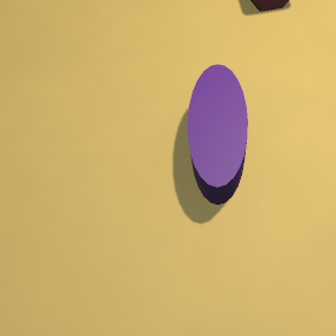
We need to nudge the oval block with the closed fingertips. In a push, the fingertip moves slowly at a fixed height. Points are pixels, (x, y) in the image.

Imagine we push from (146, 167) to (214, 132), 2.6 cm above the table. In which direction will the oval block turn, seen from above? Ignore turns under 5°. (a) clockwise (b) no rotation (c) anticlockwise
b
